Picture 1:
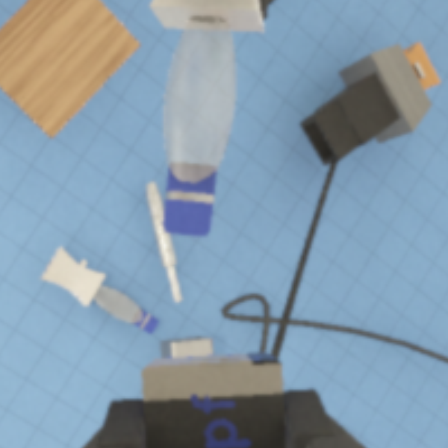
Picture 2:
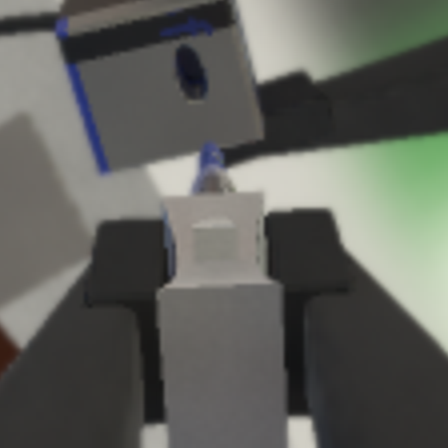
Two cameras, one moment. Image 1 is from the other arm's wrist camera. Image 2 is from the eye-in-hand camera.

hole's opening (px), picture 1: (217, 359)
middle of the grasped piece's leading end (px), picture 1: (185, 234)
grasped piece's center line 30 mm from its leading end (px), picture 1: (205, 47)
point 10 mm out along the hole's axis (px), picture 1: (214, 301)
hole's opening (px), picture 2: (190, 74)
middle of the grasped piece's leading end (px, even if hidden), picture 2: (211, 169)
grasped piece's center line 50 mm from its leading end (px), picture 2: (221, 337)
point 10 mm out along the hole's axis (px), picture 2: (190, 105)
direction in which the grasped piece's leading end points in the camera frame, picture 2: [0.04, -0.31, 0.95]
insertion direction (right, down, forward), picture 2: [0.04, -0.47, 0.88]
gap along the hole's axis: 21.3 mm
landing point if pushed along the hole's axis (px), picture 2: (209, 98)
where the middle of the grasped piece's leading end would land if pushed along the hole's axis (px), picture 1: (192, 361)
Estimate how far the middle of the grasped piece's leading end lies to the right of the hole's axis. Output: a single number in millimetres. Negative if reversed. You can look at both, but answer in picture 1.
-4.1
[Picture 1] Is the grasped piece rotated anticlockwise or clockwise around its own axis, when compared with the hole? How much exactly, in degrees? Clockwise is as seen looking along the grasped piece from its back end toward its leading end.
clockwise, 10.5°
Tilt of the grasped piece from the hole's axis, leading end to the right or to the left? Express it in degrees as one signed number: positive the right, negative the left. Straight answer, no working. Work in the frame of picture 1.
-9.5
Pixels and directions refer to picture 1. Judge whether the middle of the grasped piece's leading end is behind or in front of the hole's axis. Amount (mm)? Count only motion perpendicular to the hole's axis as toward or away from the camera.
in front, 1.7 mm
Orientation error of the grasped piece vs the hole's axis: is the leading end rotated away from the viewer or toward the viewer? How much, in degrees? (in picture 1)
away, 2.7°
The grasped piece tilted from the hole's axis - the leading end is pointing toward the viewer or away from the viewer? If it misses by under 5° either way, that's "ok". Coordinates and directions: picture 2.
away
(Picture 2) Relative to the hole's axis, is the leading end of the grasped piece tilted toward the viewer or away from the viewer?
away
